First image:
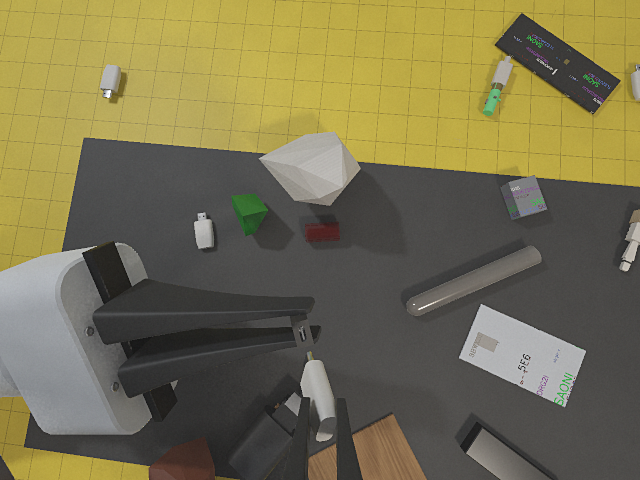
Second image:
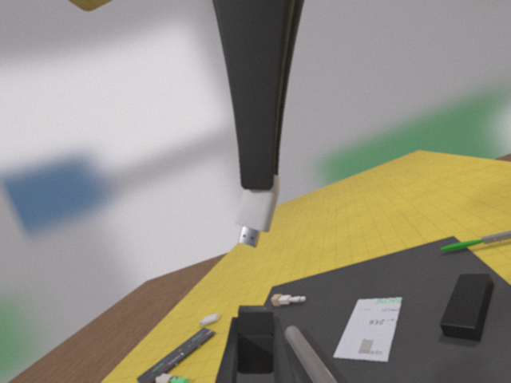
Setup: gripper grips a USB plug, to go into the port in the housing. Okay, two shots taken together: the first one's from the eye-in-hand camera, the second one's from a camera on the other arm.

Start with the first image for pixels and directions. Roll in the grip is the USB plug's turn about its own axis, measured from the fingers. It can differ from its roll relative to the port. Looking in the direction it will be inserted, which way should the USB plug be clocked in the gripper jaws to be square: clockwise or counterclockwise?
Counterclockwise
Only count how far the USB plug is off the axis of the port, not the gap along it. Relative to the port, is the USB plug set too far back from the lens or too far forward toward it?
Too far forward toward the lens, 3 mm.
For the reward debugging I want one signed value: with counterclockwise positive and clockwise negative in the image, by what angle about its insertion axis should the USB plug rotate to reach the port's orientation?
22°
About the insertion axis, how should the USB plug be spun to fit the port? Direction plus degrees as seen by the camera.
CCW 22°
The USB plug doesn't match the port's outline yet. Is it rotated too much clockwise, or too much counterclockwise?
It's rotated too much clockwise.
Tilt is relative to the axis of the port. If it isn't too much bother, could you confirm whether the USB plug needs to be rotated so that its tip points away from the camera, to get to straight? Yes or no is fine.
Yes
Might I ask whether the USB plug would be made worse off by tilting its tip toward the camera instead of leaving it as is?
Yes
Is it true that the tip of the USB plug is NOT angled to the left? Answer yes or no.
no
